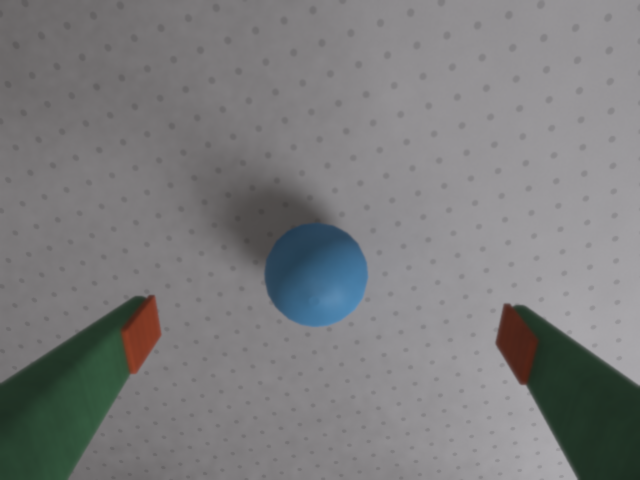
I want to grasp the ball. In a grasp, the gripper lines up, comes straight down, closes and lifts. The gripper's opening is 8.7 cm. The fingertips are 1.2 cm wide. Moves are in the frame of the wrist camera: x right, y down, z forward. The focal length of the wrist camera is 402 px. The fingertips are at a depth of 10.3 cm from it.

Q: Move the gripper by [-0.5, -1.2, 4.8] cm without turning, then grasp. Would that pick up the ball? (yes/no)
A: yes

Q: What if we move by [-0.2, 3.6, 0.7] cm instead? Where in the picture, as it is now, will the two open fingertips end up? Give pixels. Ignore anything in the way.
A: [161, 439] and [479, 449]

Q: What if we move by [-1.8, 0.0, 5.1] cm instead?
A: [164, 290] and [391, 295]
